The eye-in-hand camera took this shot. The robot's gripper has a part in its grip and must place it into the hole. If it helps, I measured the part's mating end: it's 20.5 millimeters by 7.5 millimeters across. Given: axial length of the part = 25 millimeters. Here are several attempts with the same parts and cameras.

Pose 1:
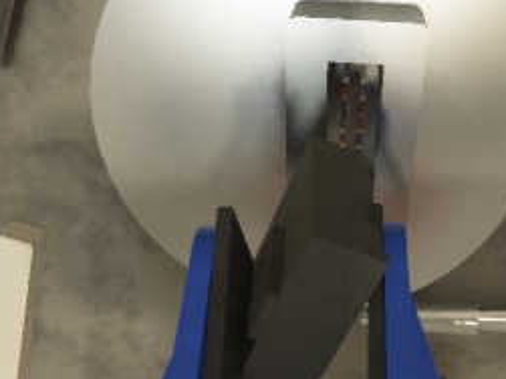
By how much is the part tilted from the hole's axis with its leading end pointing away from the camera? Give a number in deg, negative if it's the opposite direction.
-1
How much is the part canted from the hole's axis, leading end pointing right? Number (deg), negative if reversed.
-3
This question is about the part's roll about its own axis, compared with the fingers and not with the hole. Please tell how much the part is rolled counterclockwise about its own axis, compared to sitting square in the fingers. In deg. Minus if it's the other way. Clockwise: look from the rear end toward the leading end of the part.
-27
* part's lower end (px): (307, 210)
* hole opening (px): (351, 134)

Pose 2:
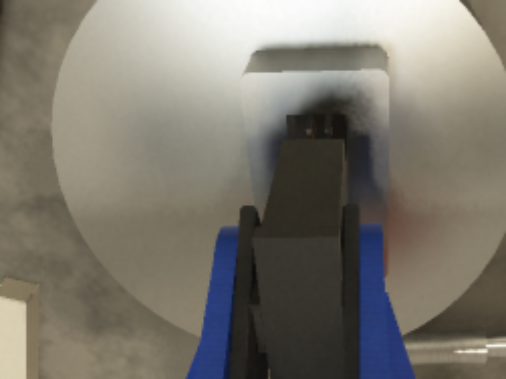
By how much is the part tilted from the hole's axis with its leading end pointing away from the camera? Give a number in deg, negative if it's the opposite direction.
0
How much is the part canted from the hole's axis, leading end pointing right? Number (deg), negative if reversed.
0
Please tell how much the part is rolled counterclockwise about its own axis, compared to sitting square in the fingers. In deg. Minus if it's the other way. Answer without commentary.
0
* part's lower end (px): (318, 212)
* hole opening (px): (319, 186)

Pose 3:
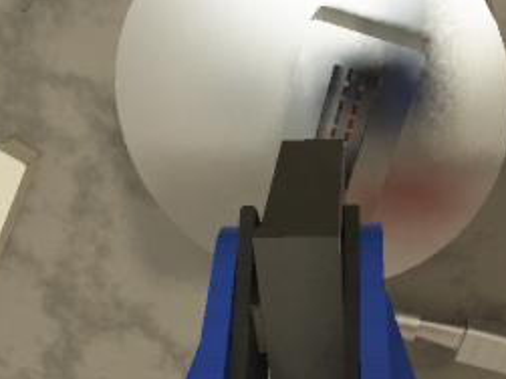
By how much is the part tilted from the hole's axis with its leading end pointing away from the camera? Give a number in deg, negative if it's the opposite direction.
0
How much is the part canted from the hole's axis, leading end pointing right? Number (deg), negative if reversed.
-5
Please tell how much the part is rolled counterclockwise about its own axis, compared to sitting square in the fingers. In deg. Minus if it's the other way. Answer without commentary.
0
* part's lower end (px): (317, 212)
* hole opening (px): (340, 131)

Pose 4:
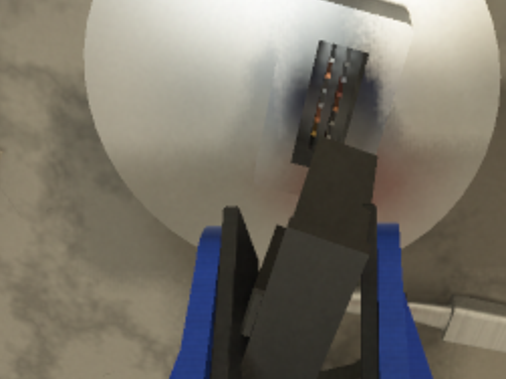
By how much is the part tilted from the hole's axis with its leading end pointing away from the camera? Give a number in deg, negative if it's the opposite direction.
+1
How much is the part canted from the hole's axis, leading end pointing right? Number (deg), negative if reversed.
+4
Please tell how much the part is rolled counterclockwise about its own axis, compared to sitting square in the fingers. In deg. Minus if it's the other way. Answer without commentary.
-20
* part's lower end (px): (323, 214)
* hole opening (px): (328, 110)

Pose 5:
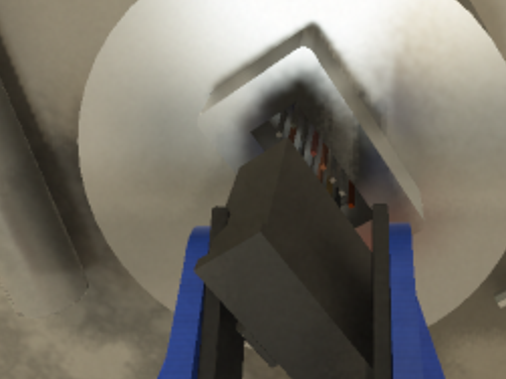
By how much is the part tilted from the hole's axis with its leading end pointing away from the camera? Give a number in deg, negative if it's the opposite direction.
0
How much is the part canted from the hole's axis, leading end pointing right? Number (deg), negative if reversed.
0
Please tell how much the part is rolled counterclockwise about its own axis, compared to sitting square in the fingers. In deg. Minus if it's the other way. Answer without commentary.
+31
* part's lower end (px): (310, 213)
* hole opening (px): (315, 176)

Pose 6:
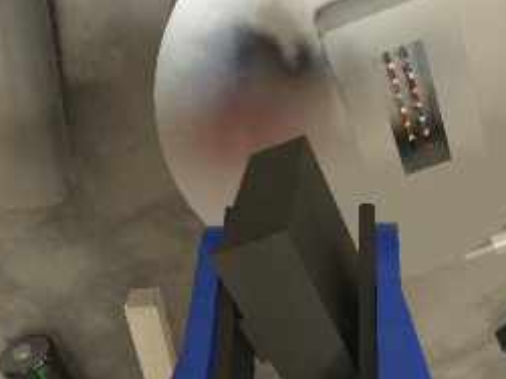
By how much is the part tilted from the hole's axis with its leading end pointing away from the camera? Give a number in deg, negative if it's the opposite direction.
+7
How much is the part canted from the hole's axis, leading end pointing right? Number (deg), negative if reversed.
+7
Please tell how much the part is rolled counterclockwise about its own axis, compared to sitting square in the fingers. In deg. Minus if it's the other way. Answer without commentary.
+20
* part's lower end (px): (310, 212)
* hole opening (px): (413, 111)

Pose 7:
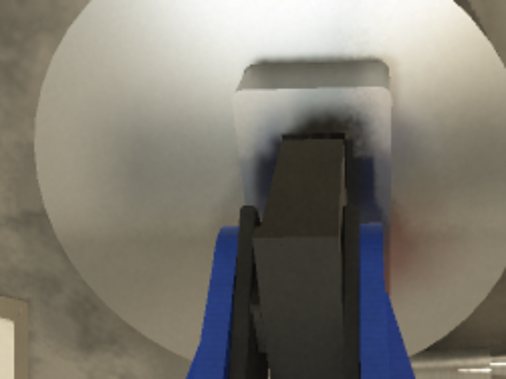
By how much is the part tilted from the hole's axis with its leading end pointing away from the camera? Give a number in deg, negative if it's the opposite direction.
0
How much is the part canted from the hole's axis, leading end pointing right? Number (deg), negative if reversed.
0
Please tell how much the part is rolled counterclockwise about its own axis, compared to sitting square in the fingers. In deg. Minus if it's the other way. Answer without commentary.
0
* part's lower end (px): (317, 212)
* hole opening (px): (317, 208)

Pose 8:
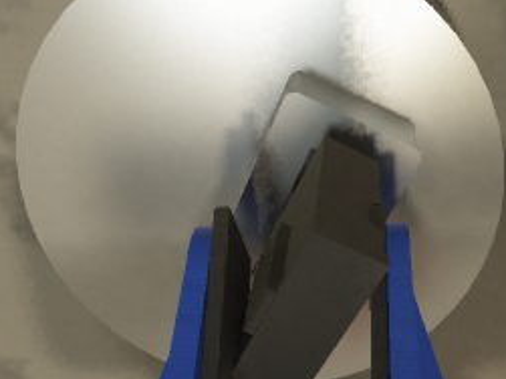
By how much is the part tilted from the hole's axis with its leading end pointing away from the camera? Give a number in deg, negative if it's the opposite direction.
-3
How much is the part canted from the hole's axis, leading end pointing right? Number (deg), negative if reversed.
+1
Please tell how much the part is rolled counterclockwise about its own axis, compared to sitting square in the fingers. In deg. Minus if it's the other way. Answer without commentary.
-29
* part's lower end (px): (315, 212)
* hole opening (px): (306, 224)
